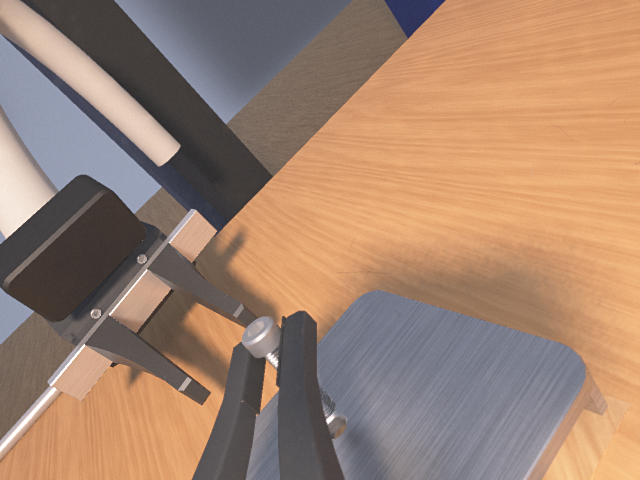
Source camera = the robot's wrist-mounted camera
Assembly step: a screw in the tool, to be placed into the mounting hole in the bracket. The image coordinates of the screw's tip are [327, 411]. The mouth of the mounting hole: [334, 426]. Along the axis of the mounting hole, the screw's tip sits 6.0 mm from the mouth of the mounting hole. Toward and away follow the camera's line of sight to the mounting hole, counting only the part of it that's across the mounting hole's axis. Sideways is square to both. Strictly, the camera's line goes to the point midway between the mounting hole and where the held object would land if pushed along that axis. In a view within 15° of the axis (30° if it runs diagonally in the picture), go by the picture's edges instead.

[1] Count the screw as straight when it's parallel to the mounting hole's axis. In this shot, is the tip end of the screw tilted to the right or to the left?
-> It's tilted to the left.

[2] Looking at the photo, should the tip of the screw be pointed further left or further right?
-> It should be pointed further right.

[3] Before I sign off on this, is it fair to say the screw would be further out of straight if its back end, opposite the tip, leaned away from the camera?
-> Yes

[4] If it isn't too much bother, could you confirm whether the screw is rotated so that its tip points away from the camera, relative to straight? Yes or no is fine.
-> No
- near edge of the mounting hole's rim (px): [340, 432]
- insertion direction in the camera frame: [0.56, 0.71, 0.43]
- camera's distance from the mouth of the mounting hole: 14.4 cm
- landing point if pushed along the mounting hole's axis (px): [339, 423]
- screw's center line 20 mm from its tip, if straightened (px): [283, 366]
